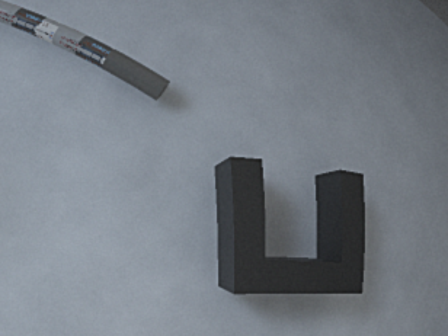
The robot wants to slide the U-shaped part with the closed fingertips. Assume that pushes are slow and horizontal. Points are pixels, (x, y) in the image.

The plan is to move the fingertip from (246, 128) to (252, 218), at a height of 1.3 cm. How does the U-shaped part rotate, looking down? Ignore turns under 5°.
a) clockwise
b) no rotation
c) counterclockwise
c
